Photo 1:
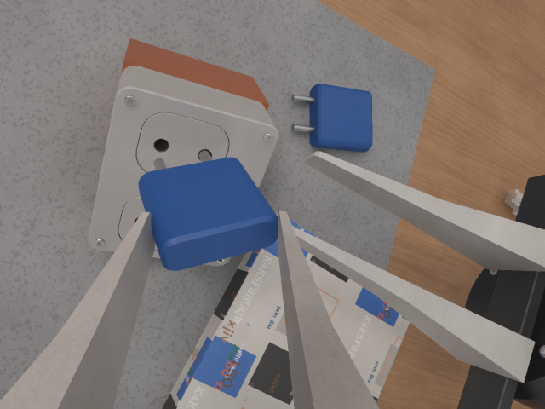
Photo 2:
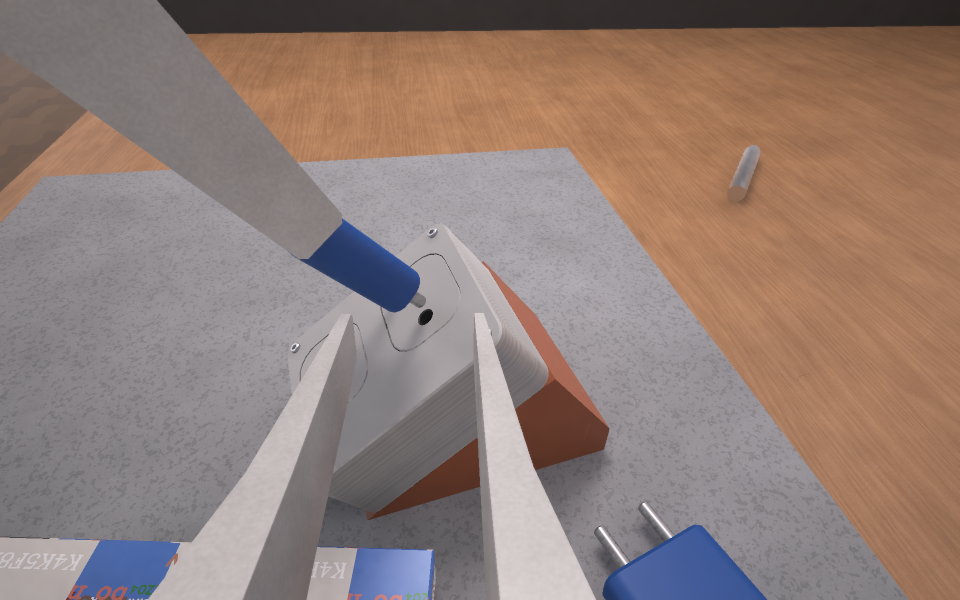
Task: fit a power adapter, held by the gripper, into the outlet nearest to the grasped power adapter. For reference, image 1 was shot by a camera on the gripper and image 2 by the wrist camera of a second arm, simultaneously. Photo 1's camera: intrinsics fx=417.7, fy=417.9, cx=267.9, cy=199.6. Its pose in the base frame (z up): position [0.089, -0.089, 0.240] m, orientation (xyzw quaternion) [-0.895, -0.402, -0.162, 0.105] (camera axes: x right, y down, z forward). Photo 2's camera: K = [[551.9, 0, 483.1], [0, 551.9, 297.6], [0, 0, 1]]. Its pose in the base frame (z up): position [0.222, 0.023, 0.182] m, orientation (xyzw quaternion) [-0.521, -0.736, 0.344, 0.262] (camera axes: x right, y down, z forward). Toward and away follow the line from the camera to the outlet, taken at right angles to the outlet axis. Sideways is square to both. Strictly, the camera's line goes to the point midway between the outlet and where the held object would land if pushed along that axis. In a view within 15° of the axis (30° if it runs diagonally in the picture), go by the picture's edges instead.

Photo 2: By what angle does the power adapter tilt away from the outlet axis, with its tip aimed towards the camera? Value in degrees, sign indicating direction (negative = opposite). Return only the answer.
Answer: -12

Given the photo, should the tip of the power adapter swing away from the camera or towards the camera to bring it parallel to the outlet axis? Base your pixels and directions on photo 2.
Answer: Towards

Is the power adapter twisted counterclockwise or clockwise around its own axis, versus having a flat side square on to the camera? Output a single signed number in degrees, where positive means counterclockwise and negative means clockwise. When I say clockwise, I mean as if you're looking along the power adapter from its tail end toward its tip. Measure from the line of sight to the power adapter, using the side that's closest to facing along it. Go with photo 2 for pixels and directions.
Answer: -3

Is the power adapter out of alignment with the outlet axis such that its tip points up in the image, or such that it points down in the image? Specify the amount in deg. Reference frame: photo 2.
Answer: Up, 4°

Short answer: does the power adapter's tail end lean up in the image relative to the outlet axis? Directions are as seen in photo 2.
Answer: No

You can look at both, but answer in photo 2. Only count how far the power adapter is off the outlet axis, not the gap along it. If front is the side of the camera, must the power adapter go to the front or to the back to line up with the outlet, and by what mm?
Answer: To the front, 1.1 mm.

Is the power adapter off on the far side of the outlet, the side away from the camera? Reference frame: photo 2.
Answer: Yes

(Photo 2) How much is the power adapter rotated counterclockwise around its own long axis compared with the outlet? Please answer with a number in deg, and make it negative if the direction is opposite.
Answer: 19

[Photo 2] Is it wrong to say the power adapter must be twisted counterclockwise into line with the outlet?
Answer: Yes

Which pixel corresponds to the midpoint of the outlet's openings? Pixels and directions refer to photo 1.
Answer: [183, 150]

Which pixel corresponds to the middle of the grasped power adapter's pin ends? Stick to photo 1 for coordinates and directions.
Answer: [181, 158]

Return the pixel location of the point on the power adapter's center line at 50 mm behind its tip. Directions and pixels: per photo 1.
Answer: [219, 233]

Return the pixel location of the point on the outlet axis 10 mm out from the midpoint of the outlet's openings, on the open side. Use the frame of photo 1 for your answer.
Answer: [184, 161]

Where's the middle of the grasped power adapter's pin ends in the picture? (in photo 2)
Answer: [404, 289]

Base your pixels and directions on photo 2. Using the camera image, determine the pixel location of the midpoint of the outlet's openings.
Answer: [418, 300]

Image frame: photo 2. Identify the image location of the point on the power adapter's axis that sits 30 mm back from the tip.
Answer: [346, 251]

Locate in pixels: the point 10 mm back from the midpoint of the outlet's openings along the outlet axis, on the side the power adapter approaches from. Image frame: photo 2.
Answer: [399, 284]

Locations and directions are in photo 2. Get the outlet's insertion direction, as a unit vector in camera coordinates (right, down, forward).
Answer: [0.54, 0.51, 0.67]

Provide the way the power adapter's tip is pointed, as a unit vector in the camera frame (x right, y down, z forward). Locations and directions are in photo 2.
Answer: [0.46, 0.36, 0.81]

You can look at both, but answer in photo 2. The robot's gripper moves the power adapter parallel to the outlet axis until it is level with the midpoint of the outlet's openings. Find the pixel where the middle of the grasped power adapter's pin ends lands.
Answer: [416, 299]

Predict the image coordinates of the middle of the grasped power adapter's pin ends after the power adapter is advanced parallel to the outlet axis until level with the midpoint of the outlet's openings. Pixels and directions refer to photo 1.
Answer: [180, 151]

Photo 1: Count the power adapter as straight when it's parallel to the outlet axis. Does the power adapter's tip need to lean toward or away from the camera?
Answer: It needs to lean away from the camera.

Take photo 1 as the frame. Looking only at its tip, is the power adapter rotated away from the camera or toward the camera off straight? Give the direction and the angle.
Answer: Toward the camera, 5°
